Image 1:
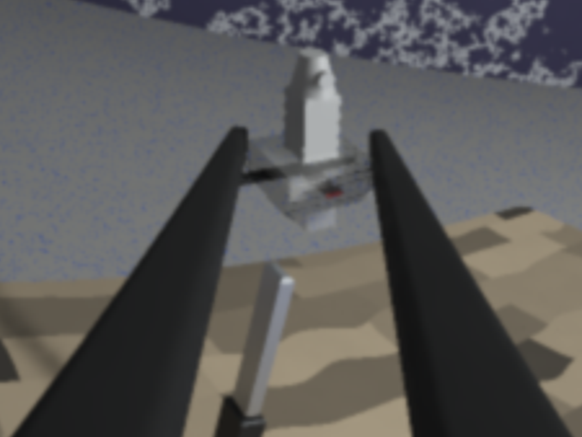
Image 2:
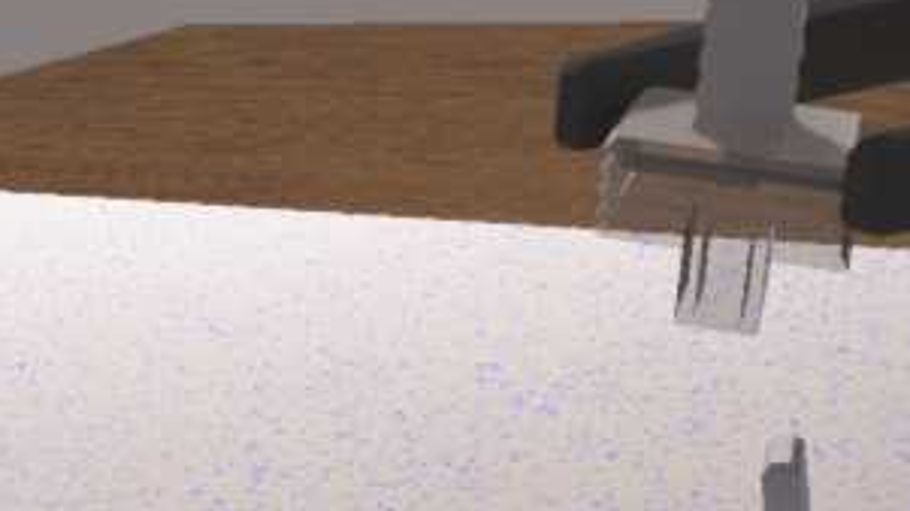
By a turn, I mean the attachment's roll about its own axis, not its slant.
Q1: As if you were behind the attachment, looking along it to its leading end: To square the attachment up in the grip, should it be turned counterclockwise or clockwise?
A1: clockwise
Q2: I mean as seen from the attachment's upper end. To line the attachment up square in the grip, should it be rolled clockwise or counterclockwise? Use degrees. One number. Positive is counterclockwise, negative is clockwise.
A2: -28
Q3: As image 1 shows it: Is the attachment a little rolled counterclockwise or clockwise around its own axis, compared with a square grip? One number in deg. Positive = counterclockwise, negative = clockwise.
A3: 28
